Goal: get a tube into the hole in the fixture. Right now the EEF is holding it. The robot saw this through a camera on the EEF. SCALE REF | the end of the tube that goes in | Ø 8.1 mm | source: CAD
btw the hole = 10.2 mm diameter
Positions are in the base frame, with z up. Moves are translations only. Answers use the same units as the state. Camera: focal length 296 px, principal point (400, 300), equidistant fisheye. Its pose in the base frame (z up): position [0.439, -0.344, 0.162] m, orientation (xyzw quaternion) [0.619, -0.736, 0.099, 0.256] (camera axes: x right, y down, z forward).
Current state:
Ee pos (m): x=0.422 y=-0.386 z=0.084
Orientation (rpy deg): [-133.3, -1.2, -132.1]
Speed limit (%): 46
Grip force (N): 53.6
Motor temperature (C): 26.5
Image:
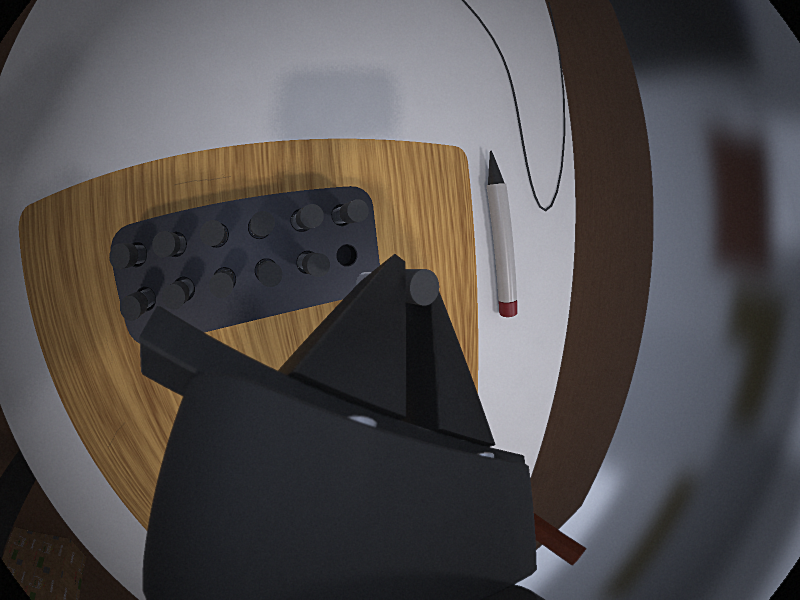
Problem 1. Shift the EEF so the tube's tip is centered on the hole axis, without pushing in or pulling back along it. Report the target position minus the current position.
x=0.008 y=-0.007 z=0.000

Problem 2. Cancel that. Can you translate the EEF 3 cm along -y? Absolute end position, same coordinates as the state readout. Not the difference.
x=0.422 y=-0.416 z=0.084
